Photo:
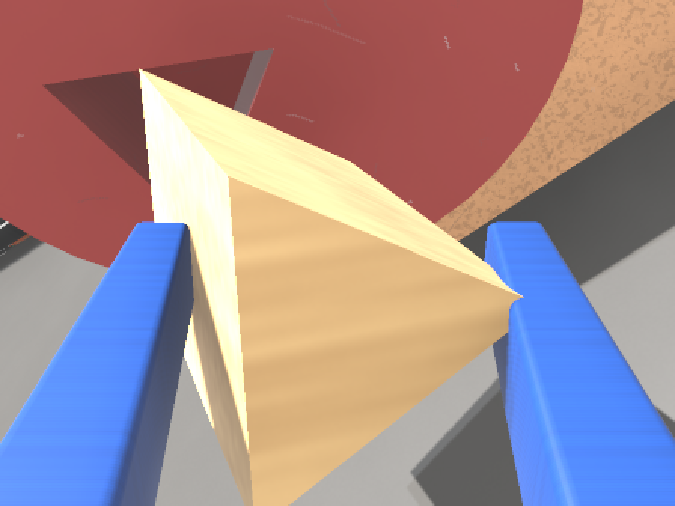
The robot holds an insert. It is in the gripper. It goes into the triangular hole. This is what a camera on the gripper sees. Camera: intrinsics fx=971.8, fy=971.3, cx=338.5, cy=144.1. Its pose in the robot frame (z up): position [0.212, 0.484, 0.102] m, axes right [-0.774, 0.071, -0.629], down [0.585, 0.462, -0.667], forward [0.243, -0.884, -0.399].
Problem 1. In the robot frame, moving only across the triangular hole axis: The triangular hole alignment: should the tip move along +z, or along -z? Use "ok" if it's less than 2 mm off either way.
+z
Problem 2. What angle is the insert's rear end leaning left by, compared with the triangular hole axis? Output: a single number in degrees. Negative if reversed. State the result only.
-13
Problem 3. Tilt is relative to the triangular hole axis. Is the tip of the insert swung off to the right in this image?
No.
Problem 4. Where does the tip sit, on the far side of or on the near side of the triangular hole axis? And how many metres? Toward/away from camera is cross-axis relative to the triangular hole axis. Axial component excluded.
Far side, 0.0006 m
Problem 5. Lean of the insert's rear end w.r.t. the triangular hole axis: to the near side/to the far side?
Near side
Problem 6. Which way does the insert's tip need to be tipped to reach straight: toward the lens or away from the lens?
Toward the lens, by 19°.
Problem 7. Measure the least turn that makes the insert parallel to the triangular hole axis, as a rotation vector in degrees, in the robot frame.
[-1, 0, -23]
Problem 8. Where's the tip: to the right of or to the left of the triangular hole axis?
Right
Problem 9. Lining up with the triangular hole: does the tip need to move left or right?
Left
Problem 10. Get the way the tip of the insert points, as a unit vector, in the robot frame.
[0.34, -0.94, -0.01]
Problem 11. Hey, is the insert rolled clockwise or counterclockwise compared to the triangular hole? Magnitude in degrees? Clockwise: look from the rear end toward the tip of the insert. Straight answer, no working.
Clockwise, 39°
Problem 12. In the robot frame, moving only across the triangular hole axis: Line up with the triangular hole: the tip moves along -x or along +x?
+x
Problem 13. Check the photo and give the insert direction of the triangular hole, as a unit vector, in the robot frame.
[-0.05, -1.00, 0.00]
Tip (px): [220, 179]
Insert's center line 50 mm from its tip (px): [299, 279]
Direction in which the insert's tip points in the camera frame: [-0.32, -0.23, 0.92]
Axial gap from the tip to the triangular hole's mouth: 0.0148 m
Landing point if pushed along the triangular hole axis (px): [226, 139]
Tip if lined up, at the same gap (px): [164, 166]
